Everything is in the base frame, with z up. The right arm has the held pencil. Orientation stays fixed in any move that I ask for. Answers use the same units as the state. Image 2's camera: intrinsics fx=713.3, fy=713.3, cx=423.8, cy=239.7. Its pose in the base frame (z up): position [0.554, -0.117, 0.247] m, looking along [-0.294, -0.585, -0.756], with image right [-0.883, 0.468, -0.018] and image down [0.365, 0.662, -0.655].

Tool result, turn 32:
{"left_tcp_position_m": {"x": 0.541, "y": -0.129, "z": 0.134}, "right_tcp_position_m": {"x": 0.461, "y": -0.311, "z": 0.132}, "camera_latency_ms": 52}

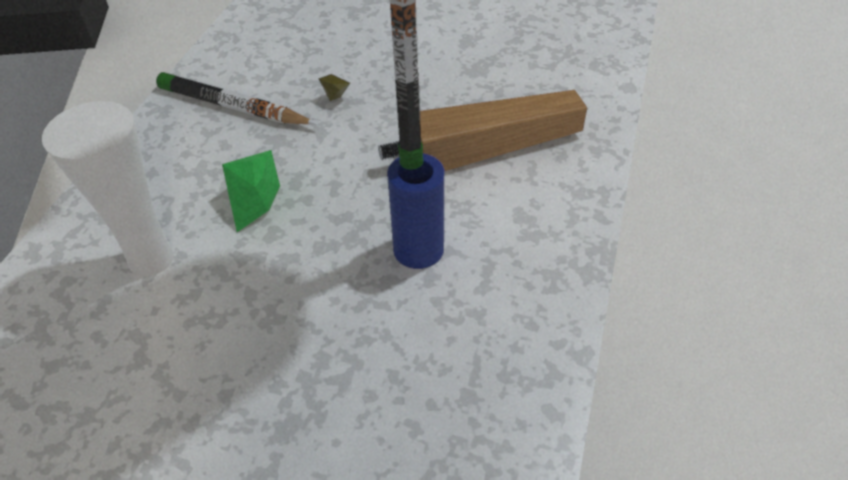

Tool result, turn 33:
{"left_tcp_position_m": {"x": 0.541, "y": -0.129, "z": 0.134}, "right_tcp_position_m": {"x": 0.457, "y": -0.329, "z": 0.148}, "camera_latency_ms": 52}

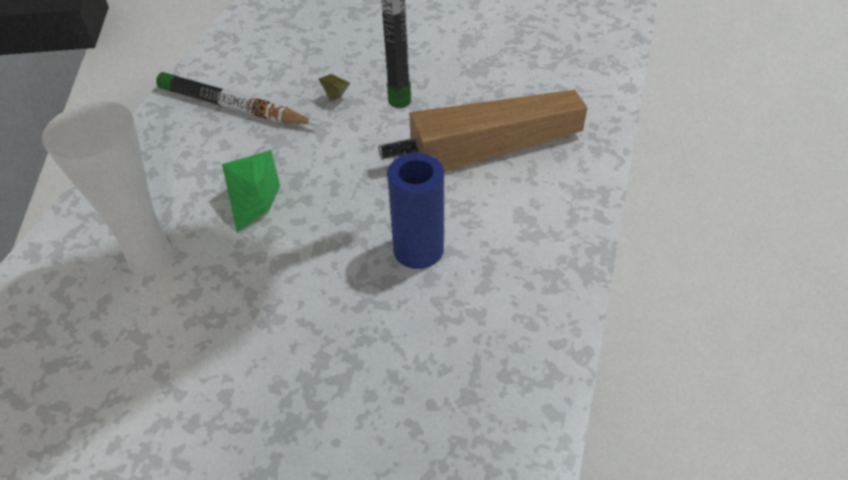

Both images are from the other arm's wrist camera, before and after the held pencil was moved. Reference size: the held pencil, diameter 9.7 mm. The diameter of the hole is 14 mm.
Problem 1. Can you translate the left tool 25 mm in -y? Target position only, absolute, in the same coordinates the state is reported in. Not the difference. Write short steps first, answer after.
Now at {"x": 0.541, "y": -0.129, "z": 0.134}
Move by {"x": 0.000, "y": -0.025, "z": 0.000}
x: 0.541 + 0.000 = 0.541
y: -0.129 - 0.025 = -0.154
z: 0.134 + 0.000 = 0.134
Answer: {"x": 0.541, "y": -0.154, "z": 0.134}
